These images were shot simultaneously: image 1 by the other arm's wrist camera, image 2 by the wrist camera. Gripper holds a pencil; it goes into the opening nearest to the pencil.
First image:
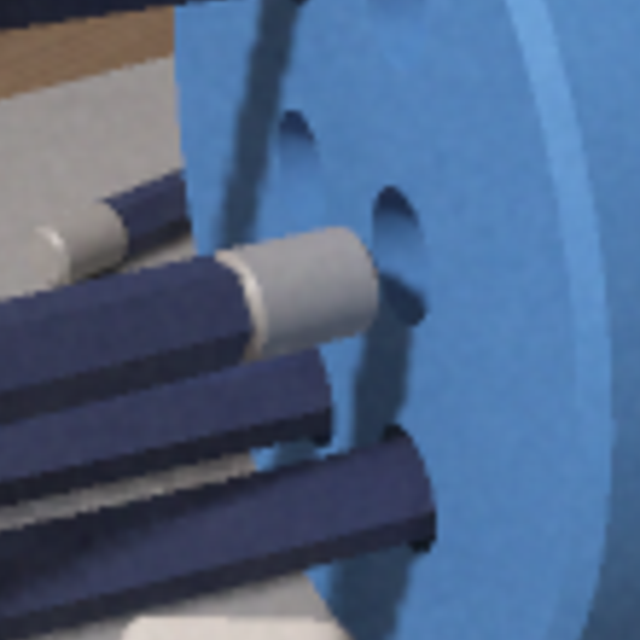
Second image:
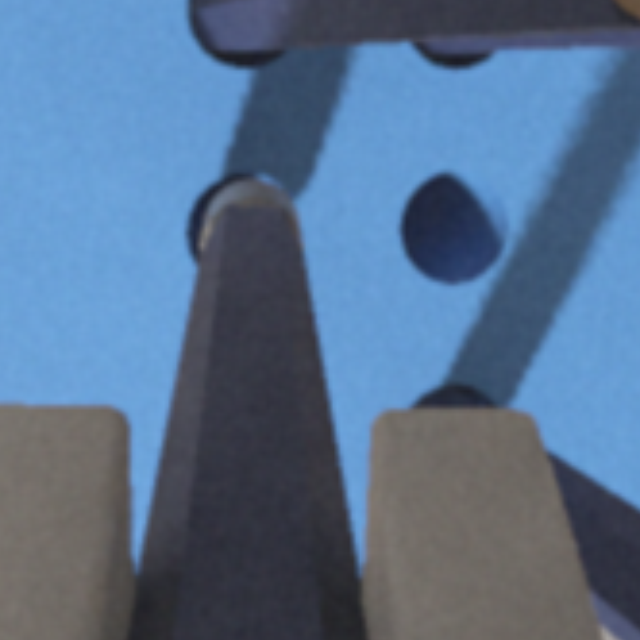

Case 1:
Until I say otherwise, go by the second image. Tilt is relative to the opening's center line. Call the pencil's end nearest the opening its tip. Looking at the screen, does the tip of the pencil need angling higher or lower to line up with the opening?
Lower
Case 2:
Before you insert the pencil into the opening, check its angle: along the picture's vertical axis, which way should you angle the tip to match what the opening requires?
Down
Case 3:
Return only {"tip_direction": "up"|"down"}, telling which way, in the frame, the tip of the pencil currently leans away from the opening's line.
{"tip_direction": "up"}
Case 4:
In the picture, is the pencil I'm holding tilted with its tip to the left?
No
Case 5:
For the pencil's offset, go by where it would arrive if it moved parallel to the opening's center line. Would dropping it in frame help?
Yes
